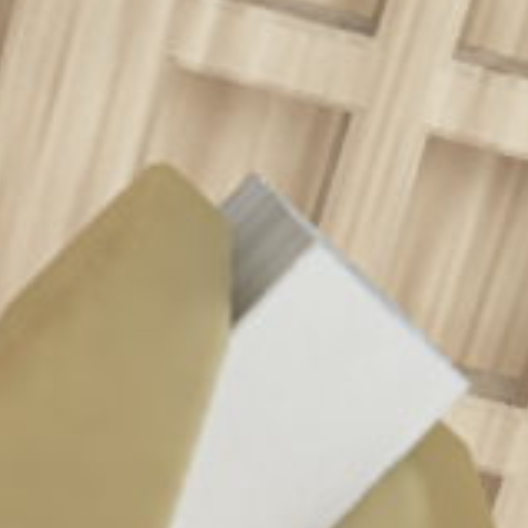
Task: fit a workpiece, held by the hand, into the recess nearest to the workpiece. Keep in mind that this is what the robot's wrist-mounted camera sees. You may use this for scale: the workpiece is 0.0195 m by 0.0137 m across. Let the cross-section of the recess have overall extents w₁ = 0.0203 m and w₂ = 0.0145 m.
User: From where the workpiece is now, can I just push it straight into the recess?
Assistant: No. Swing the workpiece's back end 11 deg to the left and 6 deg away from the viewer, pivoting on its leading end. Roll it 29 deg anticlockwise, as seen from its back end. Then guide it straight in.
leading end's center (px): [224, 337]
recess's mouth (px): [228, 211]
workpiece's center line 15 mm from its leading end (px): [265, 400]
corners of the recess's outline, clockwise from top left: [172, 67], [353, 115], [282, 350], [107, 304]
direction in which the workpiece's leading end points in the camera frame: [-0.18, -0.25, 0.95]
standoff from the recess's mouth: 28 mm
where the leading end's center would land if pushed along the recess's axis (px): [229, 211]
